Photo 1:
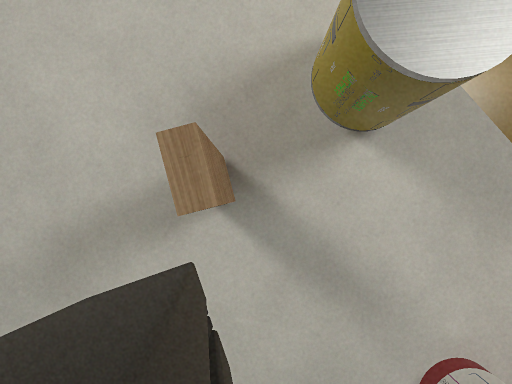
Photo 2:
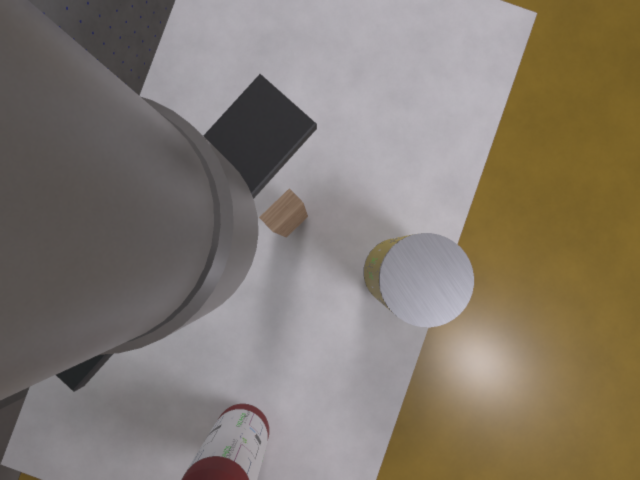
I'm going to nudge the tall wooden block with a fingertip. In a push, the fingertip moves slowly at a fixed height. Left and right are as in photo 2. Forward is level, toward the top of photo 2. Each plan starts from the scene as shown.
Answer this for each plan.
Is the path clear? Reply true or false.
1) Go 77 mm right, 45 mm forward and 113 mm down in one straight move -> true
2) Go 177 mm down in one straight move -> false
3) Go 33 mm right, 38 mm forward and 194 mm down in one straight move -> false
